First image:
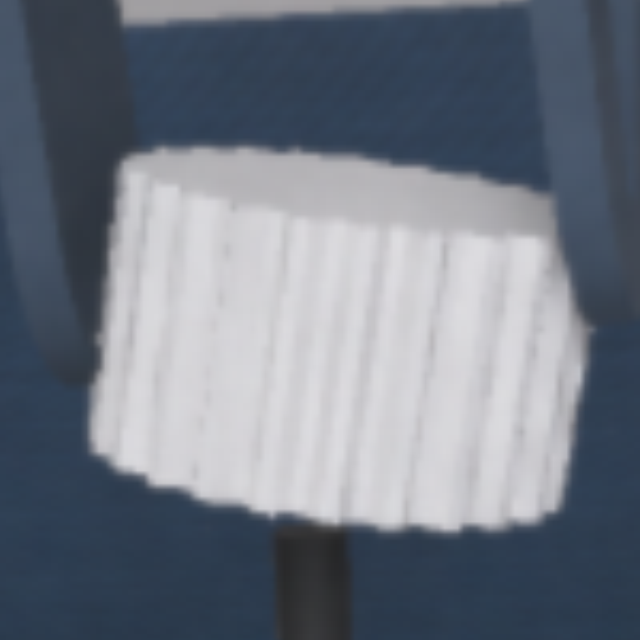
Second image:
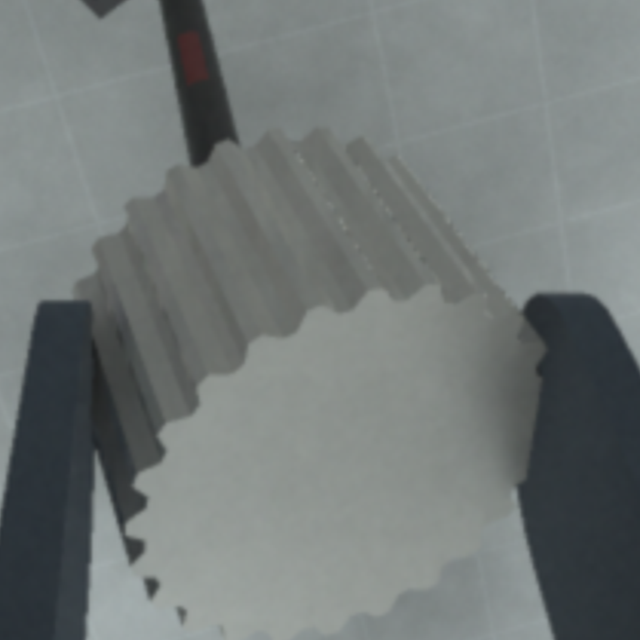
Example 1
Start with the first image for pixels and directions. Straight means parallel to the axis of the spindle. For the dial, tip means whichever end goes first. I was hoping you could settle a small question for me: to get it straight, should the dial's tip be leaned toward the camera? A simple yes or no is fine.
Yes
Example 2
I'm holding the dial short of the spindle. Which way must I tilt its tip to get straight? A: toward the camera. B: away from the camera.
A
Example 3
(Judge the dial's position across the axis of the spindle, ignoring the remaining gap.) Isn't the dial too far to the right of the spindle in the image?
Yes
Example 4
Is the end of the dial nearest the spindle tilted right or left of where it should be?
left
